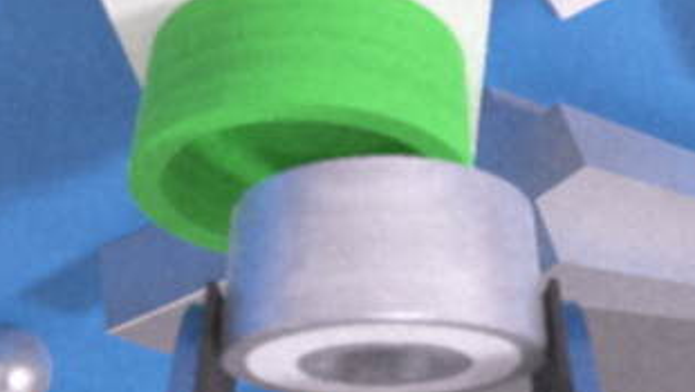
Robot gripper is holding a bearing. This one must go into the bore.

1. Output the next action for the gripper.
Tilt the bearing's back end 3 degrees closer to the camera, pivoting on its leading end. Move the bearing 10 mm left and 7 mm farther from the camera. Then guide it straight in.
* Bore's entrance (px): [303, 196]
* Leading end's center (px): [382, 224]
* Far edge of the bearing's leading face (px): [376, 274]
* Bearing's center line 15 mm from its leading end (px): [383, 357]
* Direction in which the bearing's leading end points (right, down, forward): [-0.01, -0.83, 0.55]
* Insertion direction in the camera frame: [-0.01, -0.80, 0.60]
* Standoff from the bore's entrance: 7 mm
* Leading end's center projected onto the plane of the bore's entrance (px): [382, 170]
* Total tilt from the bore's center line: 3 degrees
